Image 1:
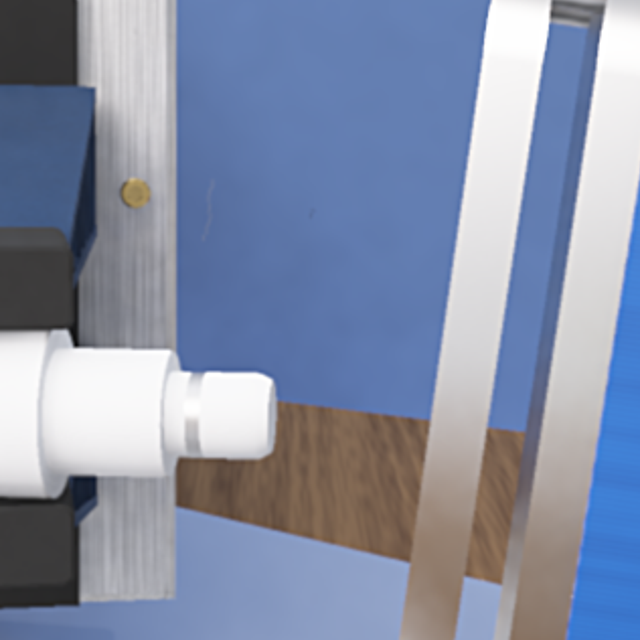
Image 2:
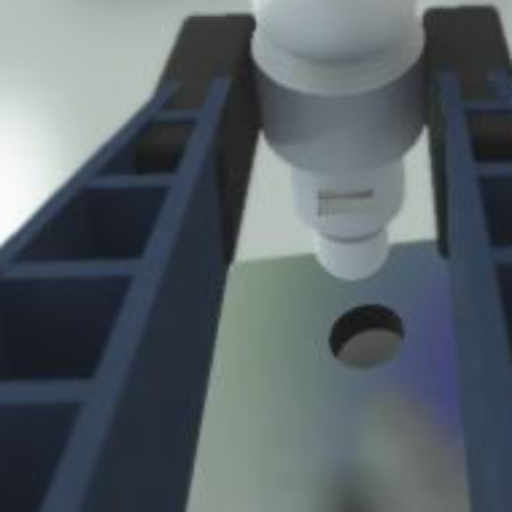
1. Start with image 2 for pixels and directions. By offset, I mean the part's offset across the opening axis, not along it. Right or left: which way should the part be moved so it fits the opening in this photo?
left
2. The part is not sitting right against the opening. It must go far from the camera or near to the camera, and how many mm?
Far from the camera, by 1.4 mm.
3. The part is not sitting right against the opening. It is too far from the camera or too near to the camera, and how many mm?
Too near to the camera, by 1.4 mm.
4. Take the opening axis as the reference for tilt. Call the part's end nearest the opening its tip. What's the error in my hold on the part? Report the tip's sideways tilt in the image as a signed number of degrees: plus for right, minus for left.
-7°
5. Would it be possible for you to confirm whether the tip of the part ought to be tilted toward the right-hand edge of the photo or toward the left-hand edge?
It ought to be tilted toward the right-hand edge.
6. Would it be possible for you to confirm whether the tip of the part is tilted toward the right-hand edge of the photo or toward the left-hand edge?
It is tilted toward the left-hand edge.
